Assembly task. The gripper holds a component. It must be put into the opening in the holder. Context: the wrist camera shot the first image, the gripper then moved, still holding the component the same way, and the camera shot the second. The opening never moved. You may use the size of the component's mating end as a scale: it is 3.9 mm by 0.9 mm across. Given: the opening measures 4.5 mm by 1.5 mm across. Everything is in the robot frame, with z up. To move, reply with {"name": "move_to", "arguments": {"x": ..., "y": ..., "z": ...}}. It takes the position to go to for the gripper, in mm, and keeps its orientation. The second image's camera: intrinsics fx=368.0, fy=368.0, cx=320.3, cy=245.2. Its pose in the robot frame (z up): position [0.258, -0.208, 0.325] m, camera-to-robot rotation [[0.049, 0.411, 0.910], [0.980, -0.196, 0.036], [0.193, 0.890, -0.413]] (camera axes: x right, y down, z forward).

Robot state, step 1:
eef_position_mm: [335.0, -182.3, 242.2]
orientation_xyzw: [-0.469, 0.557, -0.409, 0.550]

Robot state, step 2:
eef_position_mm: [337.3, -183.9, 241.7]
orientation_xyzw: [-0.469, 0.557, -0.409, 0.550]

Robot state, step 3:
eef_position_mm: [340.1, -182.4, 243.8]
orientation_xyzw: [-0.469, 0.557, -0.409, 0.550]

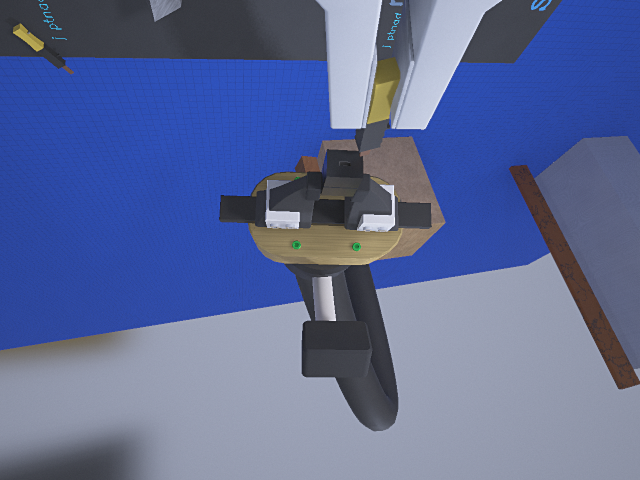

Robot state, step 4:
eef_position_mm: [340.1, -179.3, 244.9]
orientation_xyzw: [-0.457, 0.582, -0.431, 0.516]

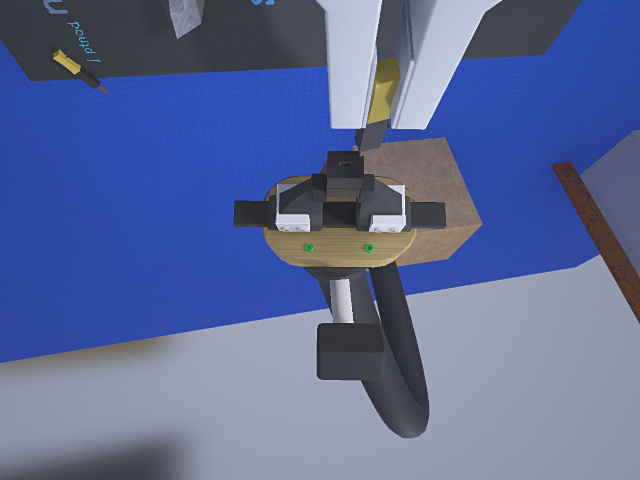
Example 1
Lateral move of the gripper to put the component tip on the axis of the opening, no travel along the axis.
{"name": "move_to", "arguments": {"x": 340.5, "y": -186.9, "z": 246.5}}
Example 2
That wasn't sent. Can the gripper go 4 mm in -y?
{"name": "move_to", "arguments": {"x": 340.1, "y": -183.3, "z": 244.9}}
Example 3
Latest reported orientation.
[-0.457, 0.582, -0.431, 0.516]
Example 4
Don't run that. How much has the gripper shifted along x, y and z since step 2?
[2.8, 4.6, 3.2]
